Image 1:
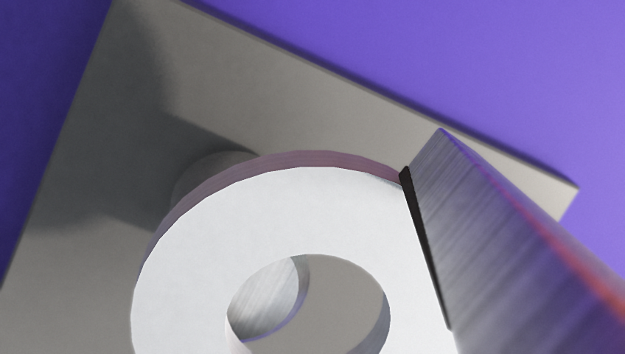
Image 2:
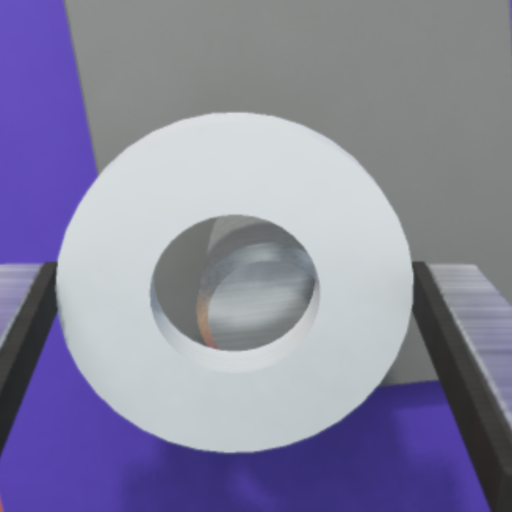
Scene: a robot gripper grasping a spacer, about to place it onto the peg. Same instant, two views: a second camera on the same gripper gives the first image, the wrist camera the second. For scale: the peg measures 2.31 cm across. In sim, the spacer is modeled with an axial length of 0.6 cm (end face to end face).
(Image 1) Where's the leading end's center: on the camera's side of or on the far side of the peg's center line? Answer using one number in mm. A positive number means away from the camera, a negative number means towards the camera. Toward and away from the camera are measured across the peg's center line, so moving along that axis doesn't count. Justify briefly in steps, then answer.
Image 1: leading end at [304, 301], peg at [236, 287]
Image 2: leading end at [234, 278], peg at [269, 318]
Let g be the gap along the axis, d the offset away from image 1's camera, and s the offset to the right in image 1
s ≈ 9.9 mm
In image 1 it looks 2.9 mm out along the axis: 0.51 g + 0.86 d - 0.07 s = 2.9
In image 2 it looks -5.7 mm out along the axis: 0.45 g - 0.57 d - 0.69 s = -5.7
Solving: g = 4.5 mm, d = 1.5 mm
Answer: +1.5
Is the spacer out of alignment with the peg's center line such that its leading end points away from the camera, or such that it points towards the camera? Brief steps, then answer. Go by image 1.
If it were straight, the spacer would be seen about 33° from end-on
It's seen about 35° from end-on
Its rear end leans 35 - 33 = 2° away from the camera, so its leading end points towards the camera
Answer: Towards
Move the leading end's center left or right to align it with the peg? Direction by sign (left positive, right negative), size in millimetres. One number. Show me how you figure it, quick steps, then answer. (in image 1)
Leading end at [304, 301], peg at [236, 287]
Gap along the axis ≈ 4.4 mm
Pushed straight on, it lands at [301, 286]
Its miss has a component of 64.2 px right
Scale that way ≈ 6.5 px/mm
Offset = 64.2 / 6.5 = 9.9 mm
Answer: +9.9
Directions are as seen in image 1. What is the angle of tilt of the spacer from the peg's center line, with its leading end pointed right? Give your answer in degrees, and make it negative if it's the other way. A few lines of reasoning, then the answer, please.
Leading end at [304, 301]
10 mm back along its center line: [311, 343]
If it were straight, that would be at [313, 340]
The difference has a component of 2.4 px left
At about 7.28 px/mm, that's 2.4 / 7.28 = 0.3 mm
Its rear end leans asin(0.3 / 10) = 2° that way, so its leading end points right
Answer: +2
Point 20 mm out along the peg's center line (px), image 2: [269, 390]
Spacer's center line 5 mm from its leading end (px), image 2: [234, 292]
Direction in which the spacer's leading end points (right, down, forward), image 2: [-0.01, -0.23, 0.97]
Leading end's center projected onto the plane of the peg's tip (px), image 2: [235, 266]
